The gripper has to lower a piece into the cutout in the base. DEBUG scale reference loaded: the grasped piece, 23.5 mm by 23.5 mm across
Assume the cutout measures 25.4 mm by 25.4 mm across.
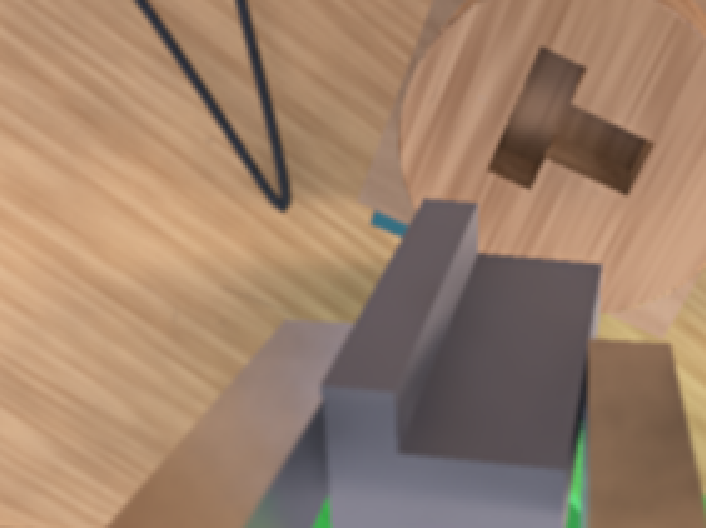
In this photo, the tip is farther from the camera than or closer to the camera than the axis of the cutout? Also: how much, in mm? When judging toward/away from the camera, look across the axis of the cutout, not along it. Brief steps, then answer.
Tip at (512, 287), cutout at (577, 140)
Gap along the axis ≈ 61.4 mm
Pushed straight in, it lands at (562, 132)
Its miss has a component of 2.6 px closer to the camera
Scale that way ≈ 5.32 px/mm
Offset = 2.6 / 5.32 = 0.5 mm
Answer: 0.5 mm closer

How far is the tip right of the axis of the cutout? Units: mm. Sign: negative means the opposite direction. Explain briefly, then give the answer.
Tip at (512, 287), cutout at (577, 140)
Gap along the axis ≈ 61.4 mm
Pushed straight in, it lands at (562, 132)
Its miss has a component of 16.3 px left
Scale that way ≈ 5.59 px/mm
Offset = 16.3 / 5.59 = 2.9 mm
Answer: -2.9

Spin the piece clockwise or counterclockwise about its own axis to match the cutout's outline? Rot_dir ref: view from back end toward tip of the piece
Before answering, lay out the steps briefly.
Across its tip, its midline runs from (425, 280) to (600, 295)
Matched to the cutout, that would run from (430, 251) to (592, 323)
So it's rolled about 21° counterclockwise
Answer: clockwise

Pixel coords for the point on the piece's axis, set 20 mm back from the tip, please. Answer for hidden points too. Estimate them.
(488, 364)

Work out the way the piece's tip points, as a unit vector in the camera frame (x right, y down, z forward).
[0.08, -0.51, 0.85]

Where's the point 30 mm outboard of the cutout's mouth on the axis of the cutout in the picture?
(558, 205)

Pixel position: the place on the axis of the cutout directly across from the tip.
(532, 297)

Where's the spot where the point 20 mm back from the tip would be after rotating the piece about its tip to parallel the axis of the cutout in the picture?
(488, 364)
